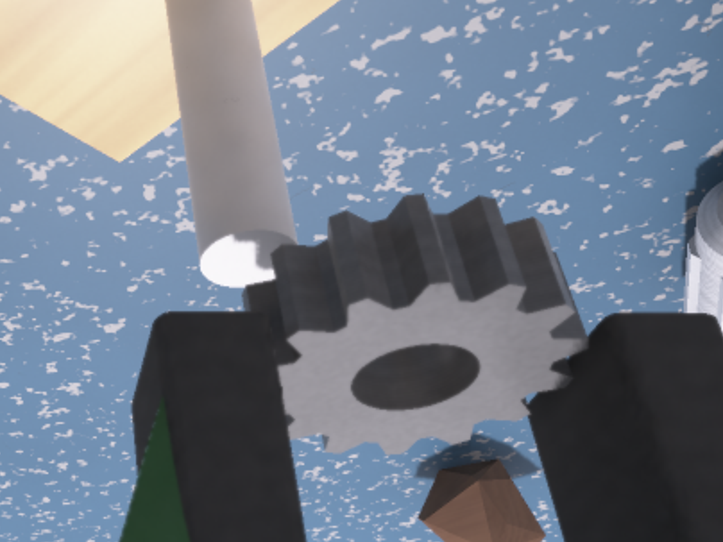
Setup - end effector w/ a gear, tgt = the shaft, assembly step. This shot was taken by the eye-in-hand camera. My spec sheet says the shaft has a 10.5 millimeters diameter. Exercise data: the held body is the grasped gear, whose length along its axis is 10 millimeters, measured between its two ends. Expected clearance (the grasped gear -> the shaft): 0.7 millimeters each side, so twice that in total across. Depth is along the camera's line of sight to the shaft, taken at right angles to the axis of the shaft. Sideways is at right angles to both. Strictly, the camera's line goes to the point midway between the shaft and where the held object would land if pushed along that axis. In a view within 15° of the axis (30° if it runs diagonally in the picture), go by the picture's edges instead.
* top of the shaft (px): (249, 259)
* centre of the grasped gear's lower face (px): (392, 294)
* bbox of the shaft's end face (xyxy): [200, 229, 299, 287]
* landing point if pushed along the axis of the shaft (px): (378, 234)
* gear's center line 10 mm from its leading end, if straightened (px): (413, 380)
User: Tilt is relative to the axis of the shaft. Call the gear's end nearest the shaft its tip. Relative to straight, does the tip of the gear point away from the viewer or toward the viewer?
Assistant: away
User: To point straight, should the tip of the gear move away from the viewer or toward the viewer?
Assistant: toward
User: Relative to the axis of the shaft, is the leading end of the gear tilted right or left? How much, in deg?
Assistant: left, 1°
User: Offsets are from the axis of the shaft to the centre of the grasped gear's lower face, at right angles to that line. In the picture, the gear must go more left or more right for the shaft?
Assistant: More left
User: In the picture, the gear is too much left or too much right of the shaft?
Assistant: Too much right
